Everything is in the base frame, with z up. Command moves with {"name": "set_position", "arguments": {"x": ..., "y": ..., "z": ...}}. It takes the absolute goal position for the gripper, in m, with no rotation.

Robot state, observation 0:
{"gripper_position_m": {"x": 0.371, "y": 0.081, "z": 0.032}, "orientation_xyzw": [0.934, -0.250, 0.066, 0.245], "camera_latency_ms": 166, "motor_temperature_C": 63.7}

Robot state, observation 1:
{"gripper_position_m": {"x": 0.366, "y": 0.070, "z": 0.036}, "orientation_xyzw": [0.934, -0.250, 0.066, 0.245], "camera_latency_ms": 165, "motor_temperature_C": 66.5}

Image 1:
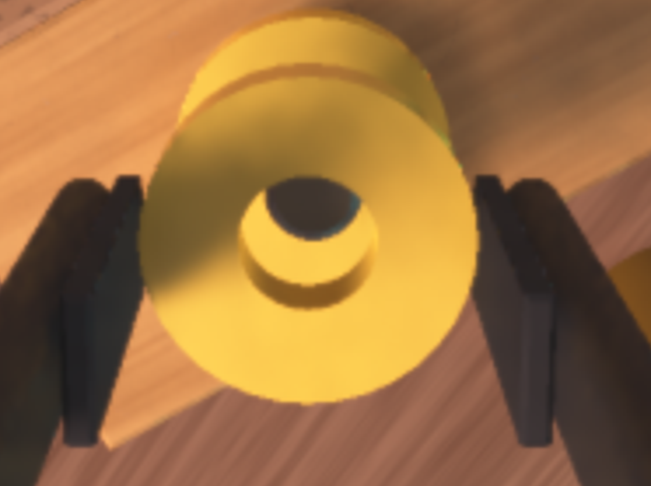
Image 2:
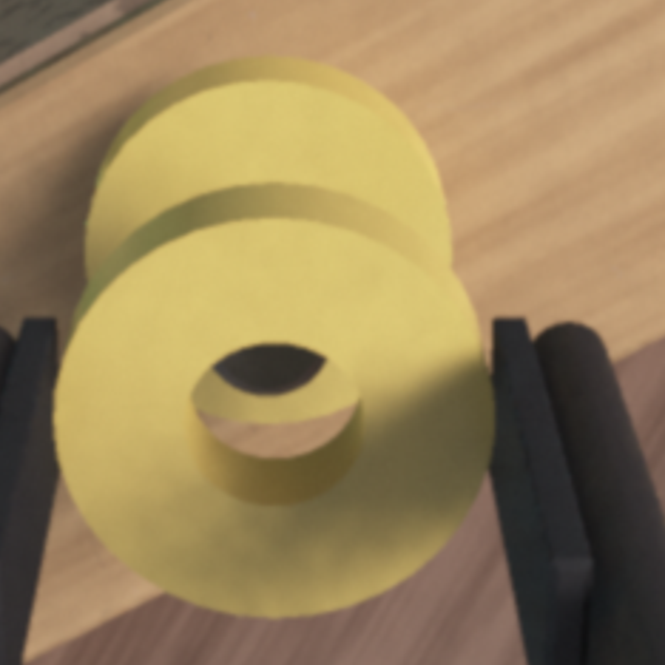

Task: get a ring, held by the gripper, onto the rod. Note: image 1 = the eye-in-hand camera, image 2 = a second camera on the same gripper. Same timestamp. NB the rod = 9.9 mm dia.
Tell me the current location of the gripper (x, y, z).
{"x": 0.366, "y": 0.070, "z": 0.036}
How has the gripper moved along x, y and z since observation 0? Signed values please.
{"x": -0.005, "y": -0.011, "z": 0.004}
